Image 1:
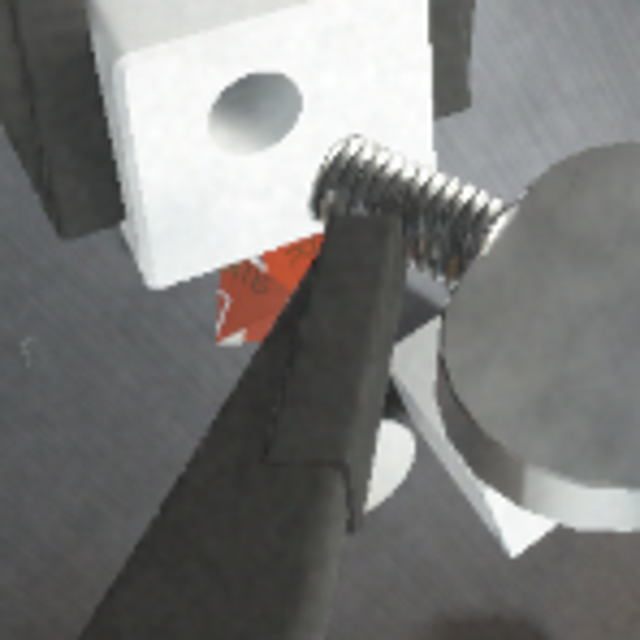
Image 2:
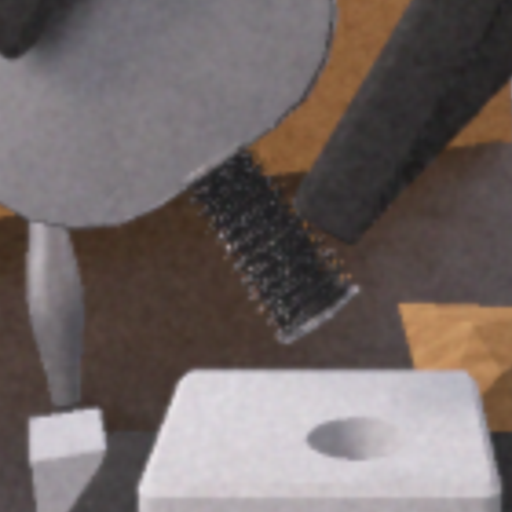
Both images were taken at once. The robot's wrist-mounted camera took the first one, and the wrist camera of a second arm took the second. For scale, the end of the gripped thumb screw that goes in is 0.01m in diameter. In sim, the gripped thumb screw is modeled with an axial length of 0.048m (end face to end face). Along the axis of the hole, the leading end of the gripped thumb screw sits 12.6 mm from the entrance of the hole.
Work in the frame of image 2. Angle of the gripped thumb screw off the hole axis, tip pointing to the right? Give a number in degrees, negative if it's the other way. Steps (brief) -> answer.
Tip at (320, 316)
30 mm back along its center line: (155, 72)
If it were straight, that would be at (318, 22)
The difference has a component of 167.4 px to the left
At about 10.04 px/mm, that's 167.4 / 10.04 = 16.7 mm
Its rear end leans asin(16.7 / 30) = 34° that way, so its tip points to the right
So: 34
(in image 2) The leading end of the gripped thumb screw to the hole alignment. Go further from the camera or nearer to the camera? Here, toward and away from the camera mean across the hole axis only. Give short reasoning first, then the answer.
Image 2: tip at (320, 316), hole at (357, 438)
Image 1: tip at (333, 177), hole at (255, 113)
Let g be the gap along the axis, d the offset away from image 2's camera, and s the offset to the right in image 2
s ≈ -3.7 mm
In image 2 it looks 12.0 mm out along the axis: 0.92 g + 0.4 d + 0.01 s = 12.0
In image 1 it looks 9.7 mm out along the axis: 0.63 g + 0.73 d - 0.25 s = 9.7
Solving: g = 12.6 mm, d = 1.2 mm
So: nearer
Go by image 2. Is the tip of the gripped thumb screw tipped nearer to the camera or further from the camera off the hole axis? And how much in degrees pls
10° nearer
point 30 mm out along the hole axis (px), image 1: (365, 289)
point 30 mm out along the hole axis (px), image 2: (357, 150)
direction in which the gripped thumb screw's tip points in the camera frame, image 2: [0.56, 0.83, 0.01]
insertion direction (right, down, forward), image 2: [0.00, 0.99, 0.16]
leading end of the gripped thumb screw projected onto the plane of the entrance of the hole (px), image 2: (321, 433)
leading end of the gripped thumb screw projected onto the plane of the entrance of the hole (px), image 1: (289, 110)
